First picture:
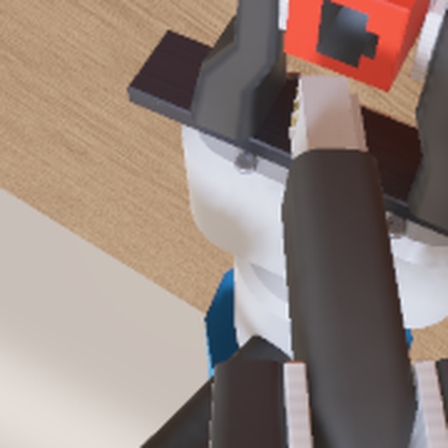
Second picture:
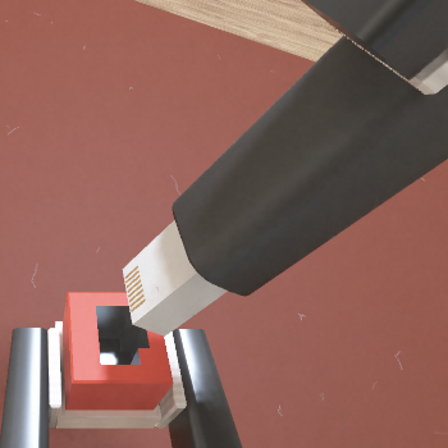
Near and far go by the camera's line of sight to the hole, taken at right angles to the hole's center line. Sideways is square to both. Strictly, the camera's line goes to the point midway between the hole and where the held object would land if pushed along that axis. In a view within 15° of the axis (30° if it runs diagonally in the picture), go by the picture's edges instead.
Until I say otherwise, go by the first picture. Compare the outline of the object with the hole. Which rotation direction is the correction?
Counterclockwise
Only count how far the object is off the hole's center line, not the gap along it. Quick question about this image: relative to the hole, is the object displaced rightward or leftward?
It's displaced rightward.
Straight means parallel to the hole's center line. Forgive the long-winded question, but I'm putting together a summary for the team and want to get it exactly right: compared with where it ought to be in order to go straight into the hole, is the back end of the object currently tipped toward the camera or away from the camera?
Toward
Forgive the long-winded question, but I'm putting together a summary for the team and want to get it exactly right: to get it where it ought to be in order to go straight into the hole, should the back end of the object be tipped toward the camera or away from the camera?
Away
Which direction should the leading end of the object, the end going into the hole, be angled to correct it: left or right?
right
